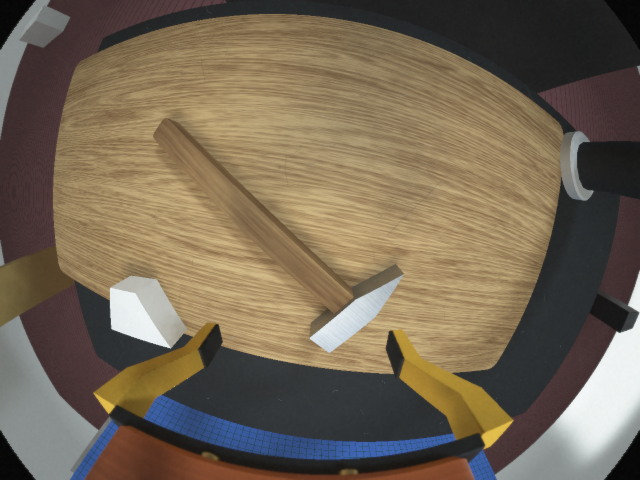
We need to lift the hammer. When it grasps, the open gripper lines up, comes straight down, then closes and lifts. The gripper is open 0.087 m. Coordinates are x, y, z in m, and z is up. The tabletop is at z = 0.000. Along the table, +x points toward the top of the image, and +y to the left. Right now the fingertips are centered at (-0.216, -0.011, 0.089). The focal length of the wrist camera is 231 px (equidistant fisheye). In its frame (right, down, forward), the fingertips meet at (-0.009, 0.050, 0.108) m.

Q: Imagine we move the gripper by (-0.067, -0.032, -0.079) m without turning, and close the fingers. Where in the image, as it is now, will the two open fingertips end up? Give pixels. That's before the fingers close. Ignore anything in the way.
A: (299, 343) and (391, 342)

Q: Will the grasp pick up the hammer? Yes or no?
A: No
